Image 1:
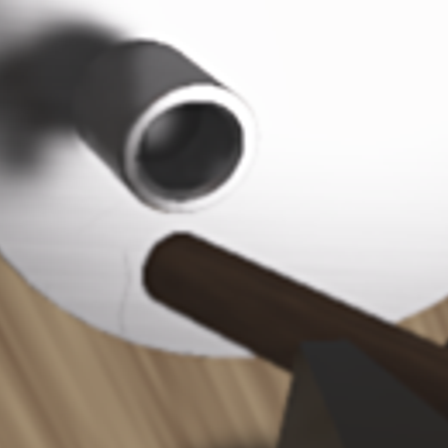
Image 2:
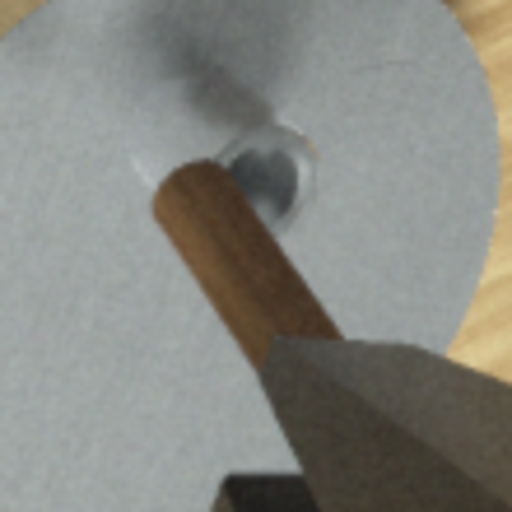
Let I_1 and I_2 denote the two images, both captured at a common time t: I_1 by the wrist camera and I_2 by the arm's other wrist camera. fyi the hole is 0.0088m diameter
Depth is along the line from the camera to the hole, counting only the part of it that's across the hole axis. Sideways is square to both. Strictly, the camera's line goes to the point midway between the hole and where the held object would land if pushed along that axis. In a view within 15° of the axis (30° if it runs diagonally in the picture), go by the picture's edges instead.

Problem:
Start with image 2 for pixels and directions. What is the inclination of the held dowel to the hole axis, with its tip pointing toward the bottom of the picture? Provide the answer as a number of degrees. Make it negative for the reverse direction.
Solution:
-7

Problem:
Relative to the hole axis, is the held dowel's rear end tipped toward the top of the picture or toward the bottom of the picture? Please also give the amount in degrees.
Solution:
7° down

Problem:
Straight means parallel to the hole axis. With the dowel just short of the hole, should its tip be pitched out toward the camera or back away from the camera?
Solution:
Back away from the camera

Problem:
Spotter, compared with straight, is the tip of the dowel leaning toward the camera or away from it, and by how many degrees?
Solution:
Toward the camera, 13°

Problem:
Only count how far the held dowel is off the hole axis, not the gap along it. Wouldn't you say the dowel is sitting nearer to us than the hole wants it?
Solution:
Yes

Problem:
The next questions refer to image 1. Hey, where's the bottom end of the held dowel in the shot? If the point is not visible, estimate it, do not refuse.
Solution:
(171, 266)

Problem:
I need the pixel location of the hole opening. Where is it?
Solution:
(191, 150)

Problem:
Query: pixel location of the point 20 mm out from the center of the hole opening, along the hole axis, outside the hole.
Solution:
(291, 242)

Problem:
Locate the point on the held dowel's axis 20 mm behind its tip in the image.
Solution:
(325, 341)

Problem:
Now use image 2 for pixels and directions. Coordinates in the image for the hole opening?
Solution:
(260, 195)

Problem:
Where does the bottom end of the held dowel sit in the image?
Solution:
(186, 189)

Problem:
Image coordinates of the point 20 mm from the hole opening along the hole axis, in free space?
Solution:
(377, 315)

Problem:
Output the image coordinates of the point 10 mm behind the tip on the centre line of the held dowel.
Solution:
(244, 272)

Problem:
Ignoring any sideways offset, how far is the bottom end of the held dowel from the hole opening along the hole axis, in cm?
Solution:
0.3 cm

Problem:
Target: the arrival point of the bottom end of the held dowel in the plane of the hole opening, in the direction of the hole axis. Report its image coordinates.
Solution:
(168, 170)

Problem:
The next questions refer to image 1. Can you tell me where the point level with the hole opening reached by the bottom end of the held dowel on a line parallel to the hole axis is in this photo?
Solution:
(158, 251)

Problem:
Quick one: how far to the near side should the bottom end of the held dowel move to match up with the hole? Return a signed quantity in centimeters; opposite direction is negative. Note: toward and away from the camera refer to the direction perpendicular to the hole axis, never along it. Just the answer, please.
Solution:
0.6

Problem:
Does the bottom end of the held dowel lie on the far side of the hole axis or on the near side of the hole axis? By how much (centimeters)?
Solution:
0.6 cm to the far side

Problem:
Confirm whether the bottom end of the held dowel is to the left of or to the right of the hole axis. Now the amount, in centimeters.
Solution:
0.8 cm left

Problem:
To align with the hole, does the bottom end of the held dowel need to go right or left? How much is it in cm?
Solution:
0.8 cm right
